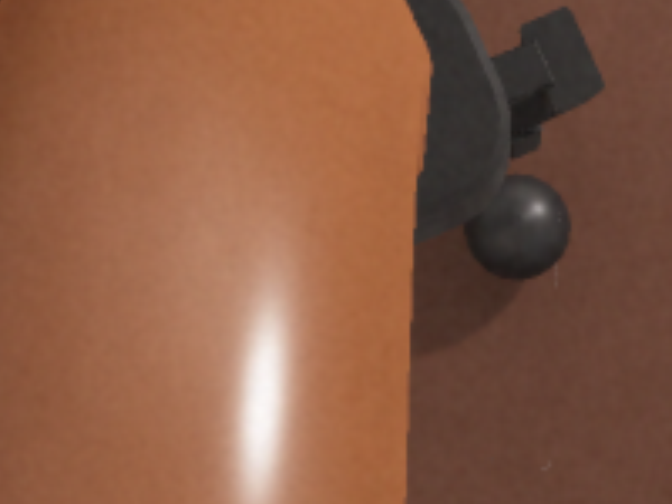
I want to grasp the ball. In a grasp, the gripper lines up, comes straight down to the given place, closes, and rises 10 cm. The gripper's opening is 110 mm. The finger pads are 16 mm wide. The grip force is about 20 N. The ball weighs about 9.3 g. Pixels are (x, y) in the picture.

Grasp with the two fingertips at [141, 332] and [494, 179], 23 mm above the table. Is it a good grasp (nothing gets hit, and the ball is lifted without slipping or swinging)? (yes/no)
no
